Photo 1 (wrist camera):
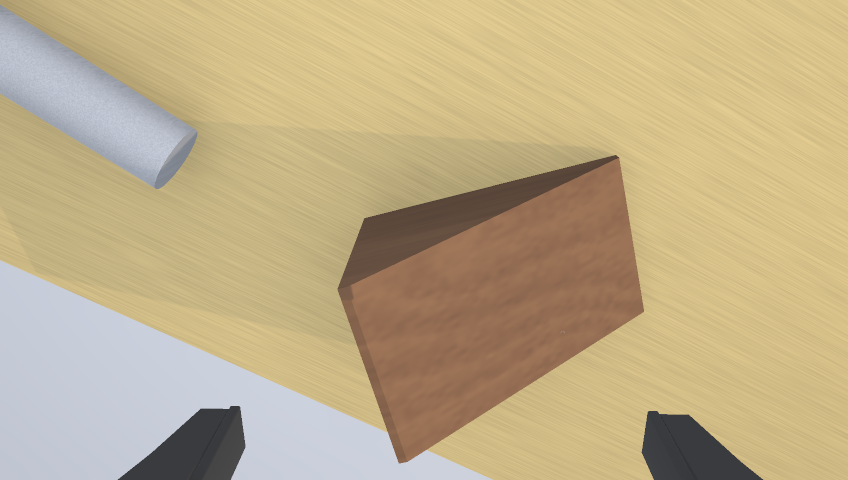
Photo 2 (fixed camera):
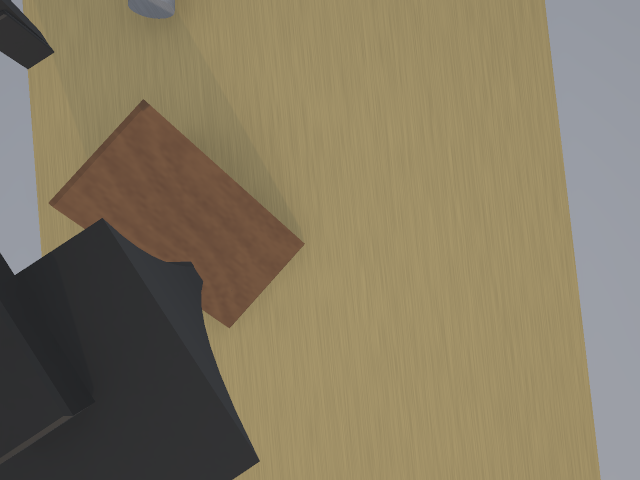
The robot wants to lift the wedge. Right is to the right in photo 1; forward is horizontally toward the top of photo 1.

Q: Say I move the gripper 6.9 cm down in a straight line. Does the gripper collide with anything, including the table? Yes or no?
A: Yes
